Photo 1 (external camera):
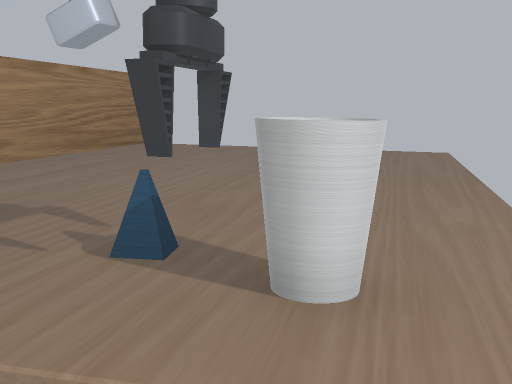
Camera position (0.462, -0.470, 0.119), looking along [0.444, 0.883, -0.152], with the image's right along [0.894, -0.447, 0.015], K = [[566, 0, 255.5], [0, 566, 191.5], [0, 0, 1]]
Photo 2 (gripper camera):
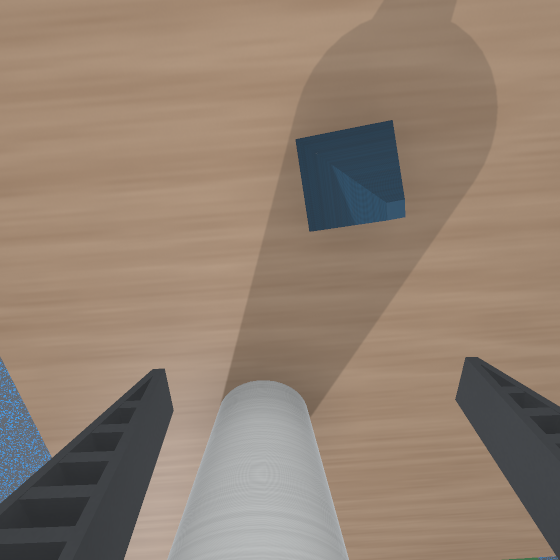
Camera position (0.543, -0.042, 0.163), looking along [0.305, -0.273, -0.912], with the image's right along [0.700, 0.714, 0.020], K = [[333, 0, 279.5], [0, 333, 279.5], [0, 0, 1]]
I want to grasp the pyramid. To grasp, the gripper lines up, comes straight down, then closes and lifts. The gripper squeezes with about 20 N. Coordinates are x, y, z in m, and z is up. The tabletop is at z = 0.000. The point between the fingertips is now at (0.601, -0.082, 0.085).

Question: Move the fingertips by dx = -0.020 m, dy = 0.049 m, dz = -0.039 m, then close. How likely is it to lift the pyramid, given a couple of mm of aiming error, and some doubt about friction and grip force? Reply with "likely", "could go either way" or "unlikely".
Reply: likely

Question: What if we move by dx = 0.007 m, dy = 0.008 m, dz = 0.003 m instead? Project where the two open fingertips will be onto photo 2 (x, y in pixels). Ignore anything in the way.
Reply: (202, 393) and (500, 382)

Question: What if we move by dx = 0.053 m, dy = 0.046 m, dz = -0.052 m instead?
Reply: (359, 315) and (551, 308)

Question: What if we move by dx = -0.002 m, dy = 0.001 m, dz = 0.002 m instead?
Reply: (165, 389) and (464, 378)

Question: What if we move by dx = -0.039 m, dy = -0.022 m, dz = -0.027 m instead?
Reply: (64, 312) and (309, 303)
